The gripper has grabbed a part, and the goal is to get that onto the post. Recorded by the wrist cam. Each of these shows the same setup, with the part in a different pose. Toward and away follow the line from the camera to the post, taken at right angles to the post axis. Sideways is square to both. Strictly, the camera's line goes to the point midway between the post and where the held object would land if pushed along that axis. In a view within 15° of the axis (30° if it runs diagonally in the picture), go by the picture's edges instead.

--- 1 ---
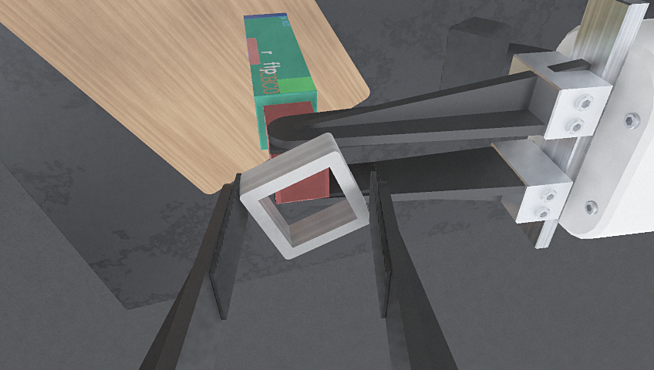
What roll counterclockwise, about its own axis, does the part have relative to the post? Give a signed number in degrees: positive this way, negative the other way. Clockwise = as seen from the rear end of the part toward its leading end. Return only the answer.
22.6
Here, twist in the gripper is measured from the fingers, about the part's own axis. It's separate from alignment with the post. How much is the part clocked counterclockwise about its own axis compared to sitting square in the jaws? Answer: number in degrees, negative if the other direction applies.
22.6
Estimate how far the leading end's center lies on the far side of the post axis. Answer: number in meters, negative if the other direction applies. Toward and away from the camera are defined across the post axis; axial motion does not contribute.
-0.002
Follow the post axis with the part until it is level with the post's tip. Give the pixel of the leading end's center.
x=301, y=177

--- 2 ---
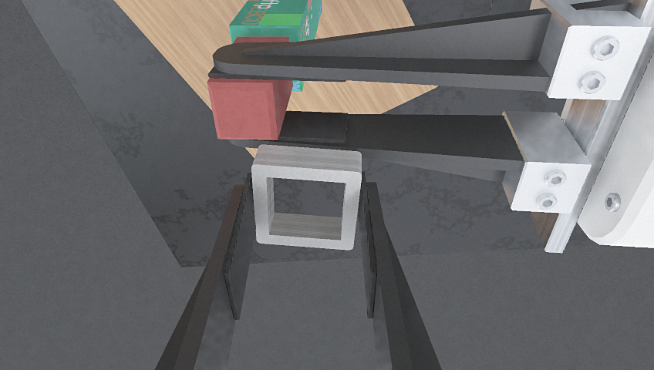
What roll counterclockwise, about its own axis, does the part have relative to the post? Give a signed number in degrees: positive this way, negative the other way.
-3.5
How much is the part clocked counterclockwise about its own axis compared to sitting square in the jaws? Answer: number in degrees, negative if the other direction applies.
-3.5
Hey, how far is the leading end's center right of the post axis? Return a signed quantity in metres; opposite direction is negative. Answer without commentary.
0.024
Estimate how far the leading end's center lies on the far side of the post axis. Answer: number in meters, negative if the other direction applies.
0.017
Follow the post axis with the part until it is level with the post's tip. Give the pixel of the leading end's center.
x=309, y=184

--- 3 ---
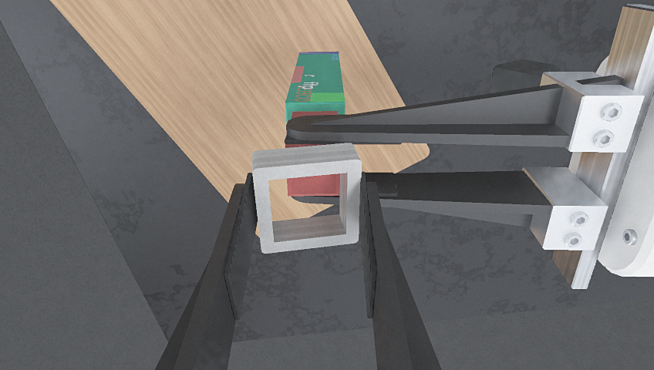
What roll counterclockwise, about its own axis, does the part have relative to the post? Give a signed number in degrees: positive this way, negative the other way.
0.0
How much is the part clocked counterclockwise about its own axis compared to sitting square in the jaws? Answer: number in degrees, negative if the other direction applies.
-0.4
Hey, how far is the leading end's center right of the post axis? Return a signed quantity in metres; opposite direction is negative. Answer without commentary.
-0.002
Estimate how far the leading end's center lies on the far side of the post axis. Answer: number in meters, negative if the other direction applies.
0.000
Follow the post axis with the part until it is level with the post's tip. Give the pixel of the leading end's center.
x=306, y=175

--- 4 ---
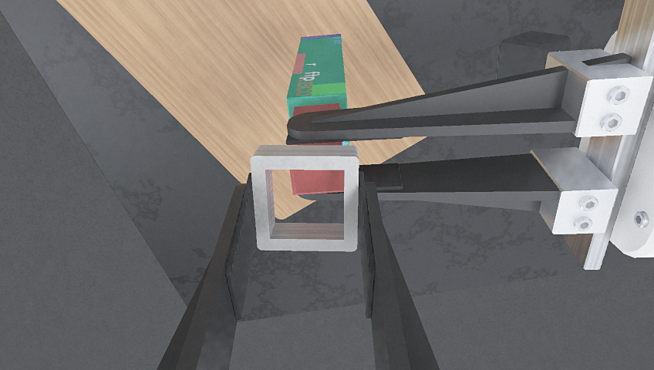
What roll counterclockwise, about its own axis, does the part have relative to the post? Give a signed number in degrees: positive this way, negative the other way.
-4.0
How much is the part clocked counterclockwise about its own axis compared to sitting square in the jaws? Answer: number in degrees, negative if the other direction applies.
-0.2
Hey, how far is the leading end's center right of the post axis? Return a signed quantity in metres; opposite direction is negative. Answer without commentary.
-0.002
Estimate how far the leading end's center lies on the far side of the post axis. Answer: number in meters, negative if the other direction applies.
0.001
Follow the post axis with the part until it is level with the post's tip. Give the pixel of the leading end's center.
x=309, y=174

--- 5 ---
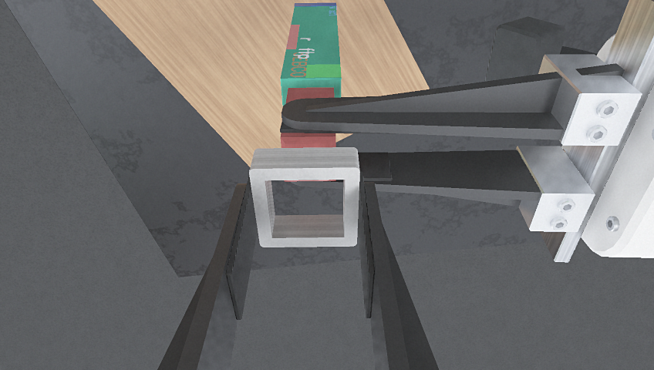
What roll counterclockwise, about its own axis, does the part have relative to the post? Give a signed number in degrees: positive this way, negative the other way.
0.0
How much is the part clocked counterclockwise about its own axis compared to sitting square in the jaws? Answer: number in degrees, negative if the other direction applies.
0.0
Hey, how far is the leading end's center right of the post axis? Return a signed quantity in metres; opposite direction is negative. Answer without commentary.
0.000
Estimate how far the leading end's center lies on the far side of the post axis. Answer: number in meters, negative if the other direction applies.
0.000
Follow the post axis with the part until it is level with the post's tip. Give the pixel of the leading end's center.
x=309, y=162

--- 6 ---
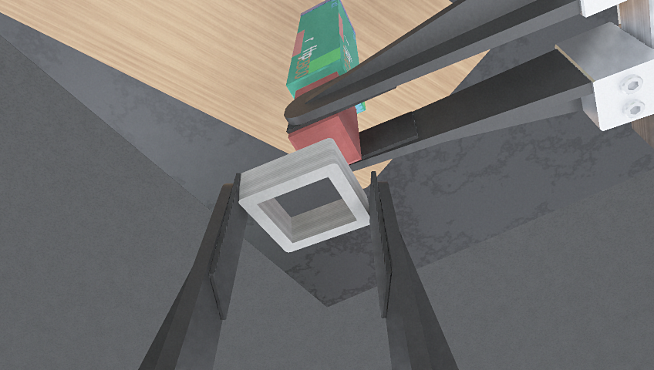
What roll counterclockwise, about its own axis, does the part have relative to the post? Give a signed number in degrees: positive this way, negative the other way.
-2.4
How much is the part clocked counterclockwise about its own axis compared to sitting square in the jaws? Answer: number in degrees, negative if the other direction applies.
23.1
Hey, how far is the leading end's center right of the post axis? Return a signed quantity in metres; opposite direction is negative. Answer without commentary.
-0.005
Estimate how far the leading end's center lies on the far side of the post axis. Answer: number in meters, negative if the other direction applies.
0.005
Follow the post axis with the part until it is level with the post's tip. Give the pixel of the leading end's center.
x=308, y=163

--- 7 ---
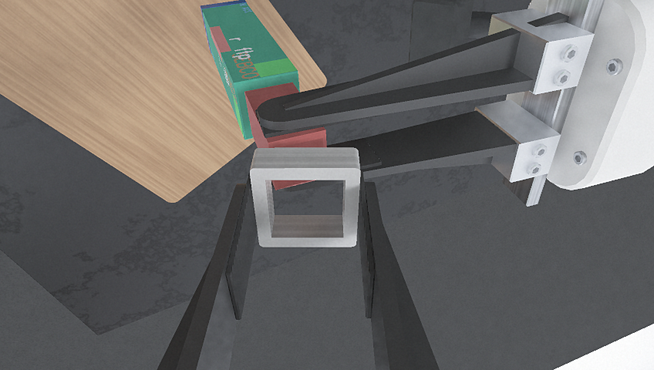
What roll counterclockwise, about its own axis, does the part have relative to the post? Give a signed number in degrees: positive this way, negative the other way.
-2.9
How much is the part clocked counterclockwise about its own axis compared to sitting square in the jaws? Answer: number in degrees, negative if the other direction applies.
-0.8
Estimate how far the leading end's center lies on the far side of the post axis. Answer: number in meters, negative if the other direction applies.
0.006
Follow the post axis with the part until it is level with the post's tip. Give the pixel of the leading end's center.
x=302, y=179

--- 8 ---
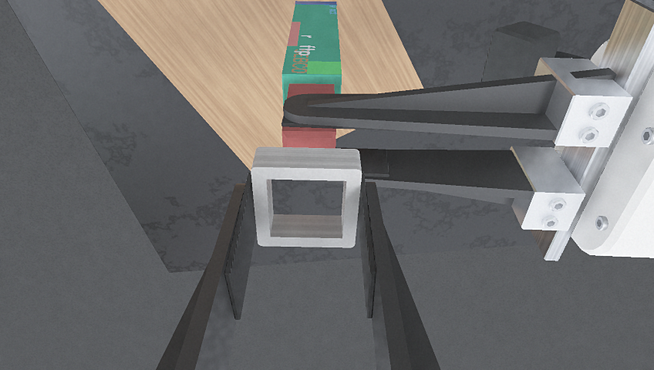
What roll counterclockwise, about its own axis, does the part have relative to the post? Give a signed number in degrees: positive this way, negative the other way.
-0.8
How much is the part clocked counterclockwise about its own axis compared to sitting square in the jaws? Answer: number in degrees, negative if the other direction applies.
-2.5
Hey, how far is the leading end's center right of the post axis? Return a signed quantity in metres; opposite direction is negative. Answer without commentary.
0.000
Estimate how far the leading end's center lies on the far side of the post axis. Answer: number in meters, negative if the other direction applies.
0.000
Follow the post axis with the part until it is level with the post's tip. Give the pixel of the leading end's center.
x=309, y=156
